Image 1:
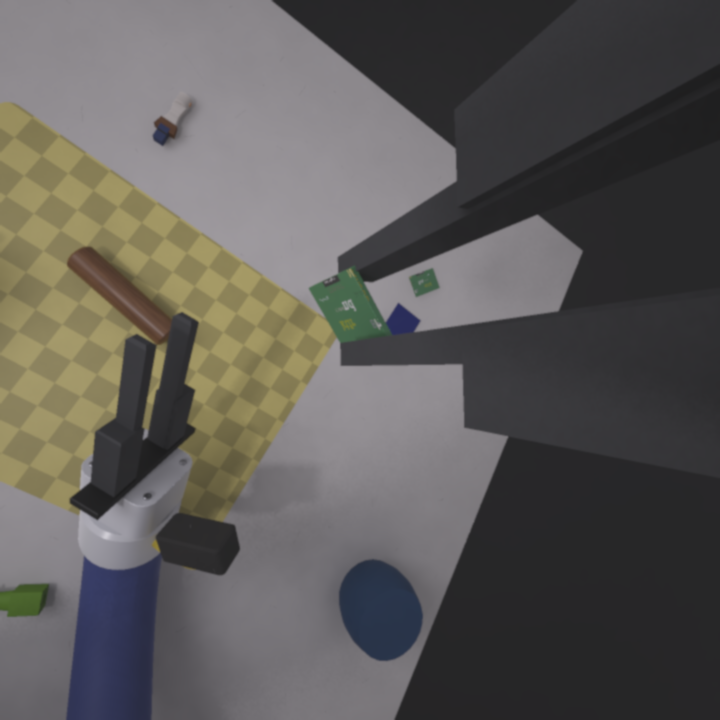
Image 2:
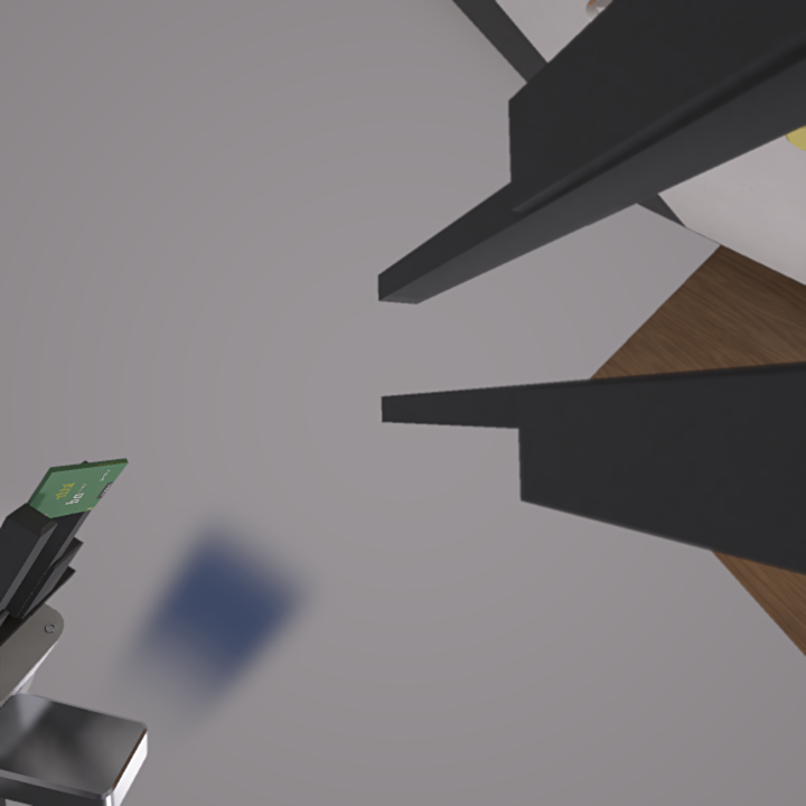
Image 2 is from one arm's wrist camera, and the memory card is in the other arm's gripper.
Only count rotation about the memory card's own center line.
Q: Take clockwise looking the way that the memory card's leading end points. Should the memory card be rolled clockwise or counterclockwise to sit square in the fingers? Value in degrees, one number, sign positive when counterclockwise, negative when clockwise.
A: -31.4
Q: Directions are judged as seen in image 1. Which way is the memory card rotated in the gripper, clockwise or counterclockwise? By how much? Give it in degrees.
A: 31.4° counterclockwise
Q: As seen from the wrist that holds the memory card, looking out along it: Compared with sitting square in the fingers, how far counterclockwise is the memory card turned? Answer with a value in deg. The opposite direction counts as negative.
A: +31.4
